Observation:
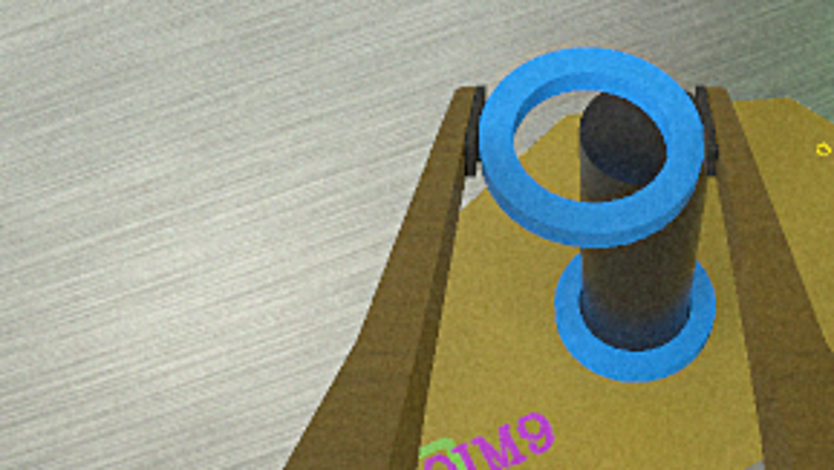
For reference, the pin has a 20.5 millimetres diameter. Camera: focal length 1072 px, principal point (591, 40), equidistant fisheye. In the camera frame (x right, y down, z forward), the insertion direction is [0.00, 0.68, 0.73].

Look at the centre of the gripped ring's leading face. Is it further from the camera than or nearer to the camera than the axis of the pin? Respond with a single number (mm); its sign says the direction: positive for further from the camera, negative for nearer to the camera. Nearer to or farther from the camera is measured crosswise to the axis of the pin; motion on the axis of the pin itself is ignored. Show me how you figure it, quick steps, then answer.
Lower end at (590, 151), pin at (646, 130)
Gap along the axis ≈ 8.4 mm
Pushed straight on, it lands at (590, 186)
Its miss has a component of 58.1 px nearer to the camera
Scale that way ≈ 5.41 px/mm
Offset = 58.1 / 5.41 = 10.7 mm
Final answer: -10.7

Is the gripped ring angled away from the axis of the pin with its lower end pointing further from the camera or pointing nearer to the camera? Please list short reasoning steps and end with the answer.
Lower end at (590, 151)
10 mm back along its center line: (594, 109)
If it were straight, that would be at (590, 106)
The difference has a component of 3.0 px nearer to the camera
At about 5.89 px/mm, that's 3.0 / 5.89 = 0.5 mm
Its tail end leans asin(0.5 / 10) = 3° that way, so its lower end points further from the camera
Final answer: further

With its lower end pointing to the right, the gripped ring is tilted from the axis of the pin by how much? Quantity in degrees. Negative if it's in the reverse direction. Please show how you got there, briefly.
Lower end at (590, 151)
10 mm back along its center line: (594, 109)
If it were straight, that would be at (590, 106)
The difference has a component of 4.8 px to the right
At about 7.63 px/mm, that's 4.8 / 7.63 = 0.6 mm
Its tail end leans asin(0.6 / 10) = 3° that way, so its lower end points to the left
Final answer: -3

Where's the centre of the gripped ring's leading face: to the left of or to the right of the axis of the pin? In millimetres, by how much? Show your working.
Lower end at (590, 151), pin at (646, 130)
Gap along the axis ≈ 8.4 mm
Pushed straight on, it lands at (590, 186)
Its miss has a component of 54.8 px to the left
Scale that way ≈ 6.78 px/mm
Offset = 54.8 / 6.78 = 8.1 mm
Final answer: left, 8.1 mm
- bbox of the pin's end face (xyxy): [579, 79, 714, 185]
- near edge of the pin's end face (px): (646, 185)
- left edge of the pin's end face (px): (579, 128)
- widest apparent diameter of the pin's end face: 135 px
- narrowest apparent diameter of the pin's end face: 106 px
